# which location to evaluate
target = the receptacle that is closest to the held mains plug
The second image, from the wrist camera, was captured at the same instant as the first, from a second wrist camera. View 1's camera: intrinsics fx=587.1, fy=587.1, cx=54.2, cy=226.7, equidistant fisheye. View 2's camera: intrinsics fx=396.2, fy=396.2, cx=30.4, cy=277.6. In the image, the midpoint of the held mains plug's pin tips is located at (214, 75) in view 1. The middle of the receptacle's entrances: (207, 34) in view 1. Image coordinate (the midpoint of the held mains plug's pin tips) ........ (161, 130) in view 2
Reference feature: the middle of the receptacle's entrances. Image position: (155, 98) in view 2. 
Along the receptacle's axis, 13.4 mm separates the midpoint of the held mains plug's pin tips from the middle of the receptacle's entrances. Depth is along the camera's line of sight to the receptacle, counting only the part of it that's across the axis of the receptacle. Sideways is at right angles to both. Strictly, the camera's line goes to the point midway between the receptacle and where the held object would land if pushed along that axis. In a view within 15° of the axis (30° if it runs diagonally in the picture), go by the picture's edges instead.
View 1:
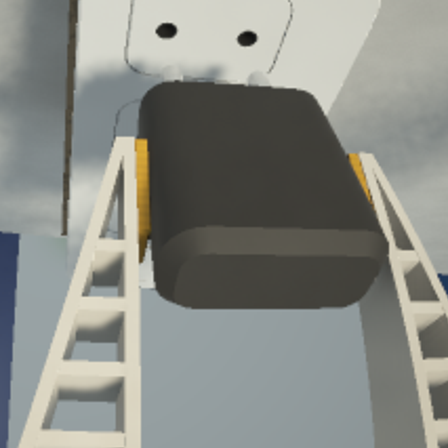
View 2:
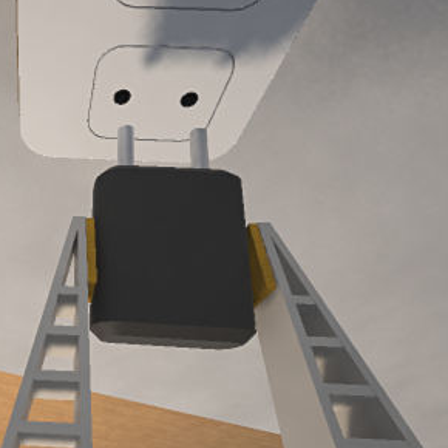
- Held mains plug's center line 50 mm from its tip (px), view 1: (270, 248)

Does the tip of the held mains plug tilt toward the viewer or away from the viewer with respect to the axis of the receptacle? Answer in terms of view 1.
Away
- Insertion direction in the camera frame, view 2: [0.05, -0.86, 0.51]

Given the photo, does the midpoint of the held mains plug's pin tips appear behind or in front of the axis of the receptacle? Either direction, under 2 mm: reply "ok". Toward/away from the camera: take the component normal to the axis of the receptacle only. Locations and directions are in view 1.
ok

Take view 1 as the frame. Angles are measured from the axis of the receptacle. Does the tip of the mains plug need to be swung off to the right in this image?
Yes.
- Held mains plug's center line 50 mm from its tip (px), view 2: (167, 313)
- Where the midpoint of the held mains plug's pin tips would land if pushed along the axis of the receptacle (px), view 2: (156, 98)
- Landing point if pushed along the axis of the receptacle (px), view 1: (206, 34)
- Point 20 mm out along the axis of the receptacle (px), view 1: (219, 97)
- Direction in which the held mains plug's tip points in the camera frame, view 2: [0.07, -0.95, 0.29]
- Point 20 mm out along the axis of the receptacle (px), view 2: (163, 146)

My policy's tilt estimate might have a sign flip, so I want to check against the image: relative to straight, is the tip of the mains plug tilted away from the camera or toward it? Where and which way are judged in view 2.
The tip is tilted toward the camera.

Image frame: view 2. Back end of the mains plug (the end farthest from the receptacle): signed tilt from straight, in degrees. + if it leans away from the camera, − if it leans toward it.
13°
